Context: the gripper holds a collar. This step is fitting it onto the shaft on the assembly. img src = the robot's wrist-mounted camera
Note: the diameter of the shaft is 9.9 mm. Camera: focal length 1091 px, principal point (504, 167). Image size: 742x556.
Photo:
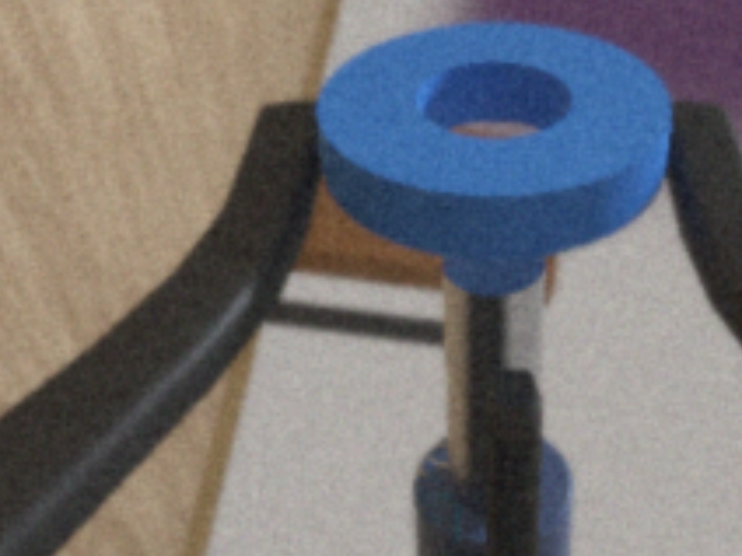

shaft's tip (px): (493, 263)
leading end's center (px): (494, 159)
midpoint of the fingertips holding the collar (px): (494, 116)
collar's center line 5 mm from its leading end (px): (494, 112)
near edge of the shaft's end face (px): (493, 296)
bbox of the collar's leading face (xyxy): [323, 80, 664, 262]
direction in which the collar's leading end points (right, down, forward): [-0.01, 0.84, 0.54]
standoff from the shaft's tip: 1.1 cm
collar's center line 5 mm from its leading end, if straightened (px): (494, 112)
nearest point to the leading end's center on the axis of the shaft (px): (493, 170)
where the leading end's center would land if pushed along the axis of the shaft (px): (494, 251)

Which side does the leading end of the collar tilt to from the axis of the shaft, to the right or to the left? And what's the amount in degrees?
0 degrees

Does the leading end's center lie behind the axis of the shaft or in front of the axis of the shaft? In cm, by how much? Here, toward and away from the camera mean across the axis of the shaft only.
0.2 cm behind

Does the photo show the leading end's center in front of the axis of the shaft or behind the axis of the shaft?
behind
